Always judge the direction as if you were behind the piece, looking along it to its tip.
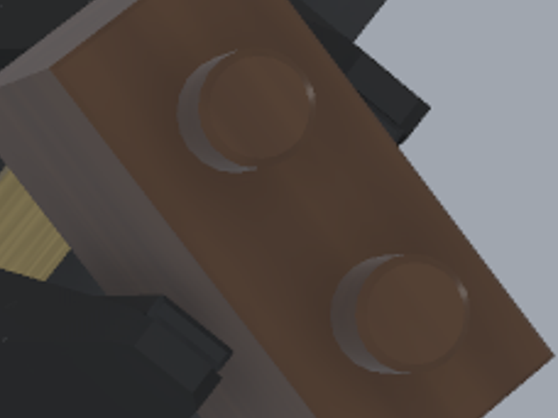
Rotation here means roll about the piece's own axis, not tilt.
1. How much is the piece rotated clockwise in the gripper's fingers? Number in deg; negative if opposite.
-14

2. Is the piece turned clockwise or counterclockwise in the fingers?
Counterclockwise
